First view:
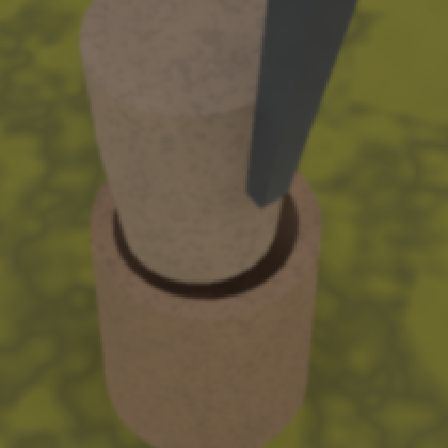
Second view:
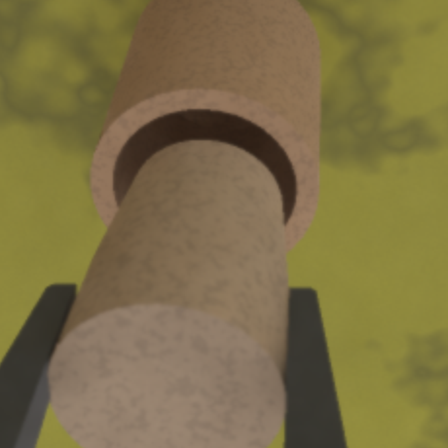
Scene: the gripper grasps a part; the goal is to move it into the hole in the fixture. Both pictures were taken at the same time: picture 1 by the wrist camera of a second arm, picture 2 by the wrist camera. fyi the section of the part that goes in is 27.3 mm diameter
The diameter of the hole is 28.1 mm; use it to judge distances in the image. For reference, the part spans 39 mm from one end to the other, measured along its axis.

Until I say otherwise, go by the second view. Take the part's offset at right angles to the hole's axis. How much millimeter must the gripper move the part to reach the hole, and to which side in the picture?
0.7 mm to the left
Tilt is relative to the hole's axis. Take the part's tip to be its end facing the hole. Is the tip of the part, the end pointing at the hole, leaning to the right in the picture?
Yes
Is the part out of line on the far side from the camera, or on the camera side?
On the far side from the camera, 1.3 mm.
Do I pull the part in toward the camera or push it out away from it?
Pull it in toward the camera, 1.3 mm.
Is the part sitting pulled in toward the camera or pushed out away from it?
Pushed out away from the camera, 1.3 mm.
